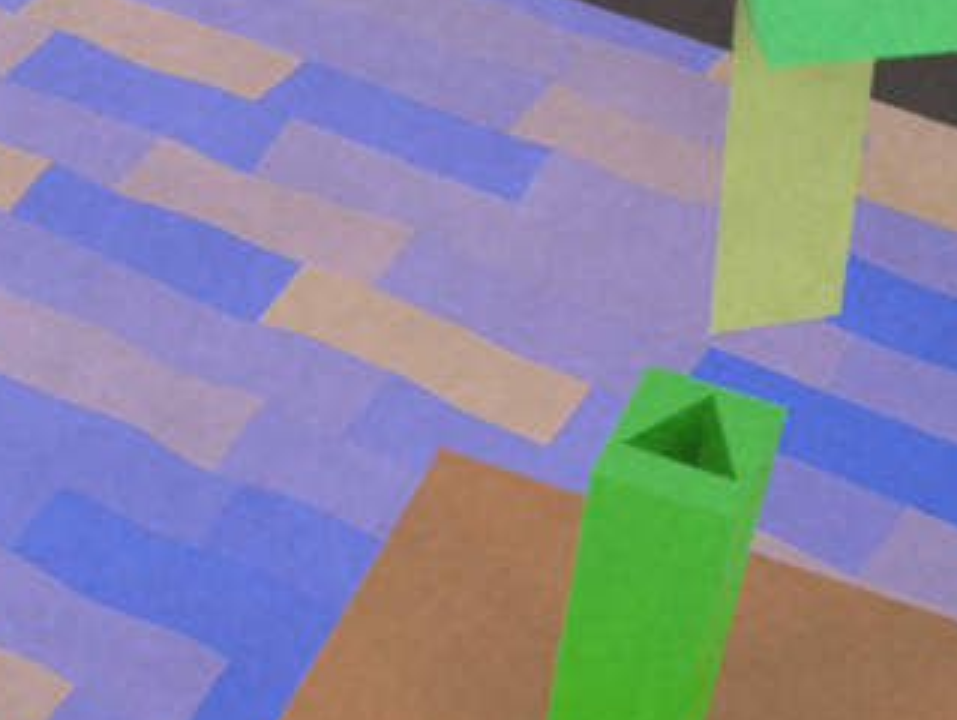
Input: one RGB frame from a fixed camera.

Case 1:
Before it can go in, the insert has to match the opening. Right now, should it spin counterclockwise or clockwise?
clockwise

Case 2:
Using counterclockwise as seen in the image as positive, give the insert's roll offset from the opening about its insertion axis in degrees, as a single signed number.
33

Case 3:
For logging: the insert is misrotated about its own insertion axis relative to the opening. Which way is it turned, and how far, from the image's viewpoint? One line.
counterclockwise 33 degrees

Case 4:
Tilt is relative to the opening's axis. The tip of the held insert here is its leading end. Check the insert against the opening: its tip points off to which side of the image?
Right

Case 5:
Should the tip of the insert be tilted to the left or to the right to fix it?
The tip should be tilted to the left.

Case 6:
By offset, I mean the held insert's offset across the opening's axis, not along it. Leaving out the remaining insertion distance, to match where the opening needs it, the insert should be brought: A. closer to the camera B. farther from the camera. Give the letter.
B

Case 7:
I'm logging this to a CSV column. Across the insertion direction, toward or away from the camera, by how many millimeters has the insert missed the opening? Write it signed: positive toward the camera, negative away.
6.4

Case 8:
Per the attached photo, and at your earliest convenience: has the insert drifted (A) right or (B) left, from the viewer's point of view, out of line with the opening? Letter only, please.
A

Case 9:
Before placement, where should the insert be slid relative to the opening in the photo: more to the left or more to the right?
It should be slid more to the left.
